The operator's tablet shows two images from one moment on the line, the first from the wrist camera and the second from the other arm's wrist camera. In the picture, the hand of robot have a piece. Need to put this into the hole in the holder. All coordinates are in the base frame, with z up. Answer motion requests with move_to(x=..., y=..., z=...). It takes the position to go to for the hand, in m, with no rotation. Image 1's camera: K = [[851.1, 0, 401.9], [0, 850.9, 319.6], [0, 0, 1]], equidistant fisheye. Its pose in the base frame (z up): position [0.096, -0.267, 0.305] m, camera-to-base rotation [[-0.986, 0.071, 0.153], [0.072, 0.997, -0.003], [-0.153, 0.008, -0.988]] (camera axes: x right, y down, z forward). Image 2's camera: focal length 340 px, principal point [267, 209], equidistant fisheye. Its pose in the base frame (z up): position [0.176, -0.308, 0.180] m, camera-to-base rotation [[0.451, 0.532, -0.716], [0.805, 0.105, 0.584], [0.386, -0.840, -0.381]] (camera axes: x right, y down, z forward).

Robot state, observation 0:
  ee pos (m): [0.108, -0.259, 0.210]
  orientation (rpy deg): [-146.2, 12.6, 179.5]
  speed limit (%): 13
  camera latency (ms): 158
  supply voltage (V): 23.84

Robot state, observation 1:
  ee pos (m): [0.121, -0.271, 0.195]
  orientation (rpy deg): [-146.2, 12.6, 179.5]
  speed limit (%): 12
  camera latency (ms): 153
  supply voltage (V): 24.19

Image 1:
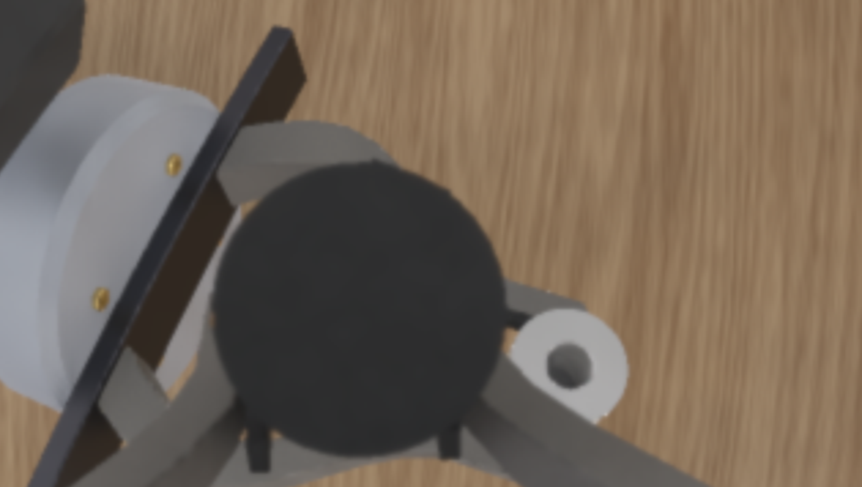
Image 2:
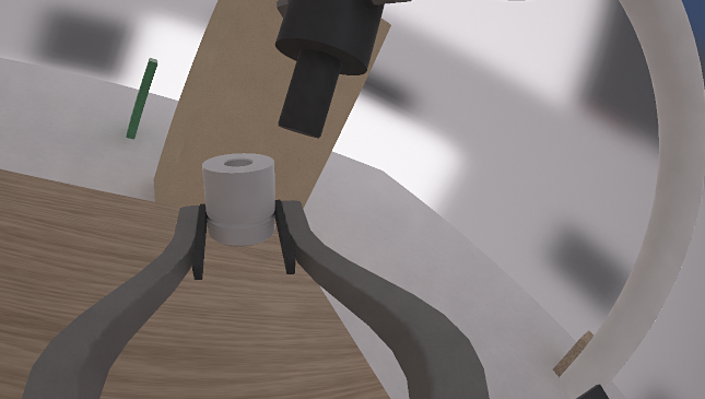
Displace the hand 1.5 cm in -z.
move_to(x=0.121, y=-0.271, z=0.180)

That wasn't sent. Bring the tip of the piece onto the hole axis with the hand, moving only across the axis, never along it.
move_to(x=0.081, y=-0.264, z=0.189)

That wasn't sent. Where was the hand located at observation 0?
[0.108, -0.259, 0.210]
